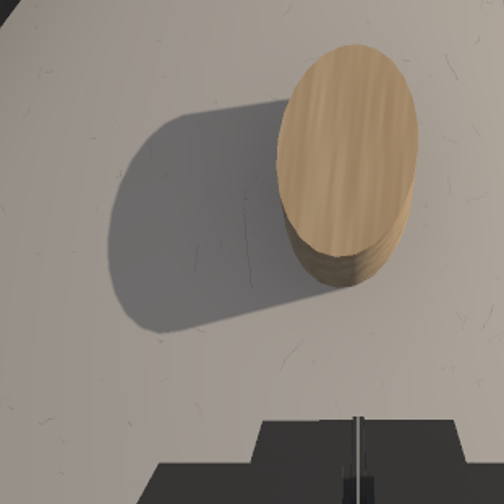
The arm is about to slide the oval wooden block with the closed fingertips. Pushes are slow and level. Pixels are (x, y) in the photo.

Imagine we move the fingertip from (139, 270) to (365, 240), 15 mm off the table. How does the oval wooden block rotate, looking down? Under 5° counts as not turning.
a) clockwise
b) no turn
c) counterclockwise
c
